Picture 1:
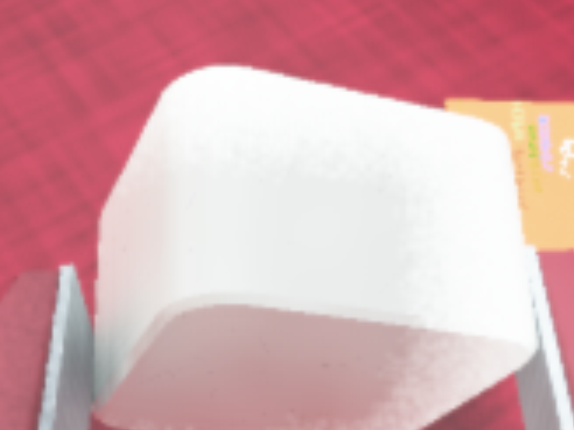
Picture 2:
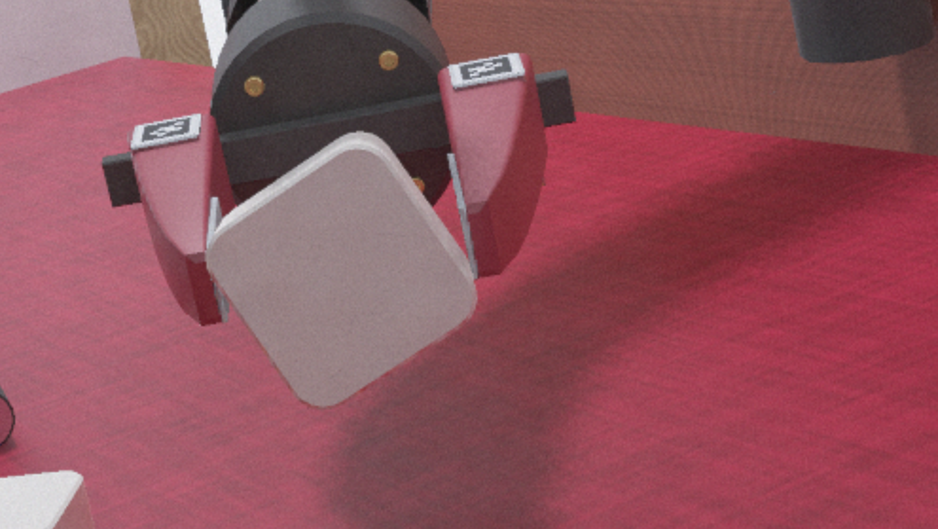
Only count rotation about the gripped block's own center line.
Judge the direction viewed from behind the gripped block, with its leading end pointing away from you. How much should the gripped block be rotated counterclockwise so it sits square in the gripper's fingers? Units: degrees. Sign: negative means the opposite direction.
24
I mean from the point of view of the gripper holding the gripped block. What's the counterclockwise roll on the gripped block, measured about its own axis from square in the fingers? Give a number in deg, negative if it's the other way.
-24
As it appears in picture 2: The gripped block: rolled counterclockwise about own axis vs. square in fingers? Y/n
Yes
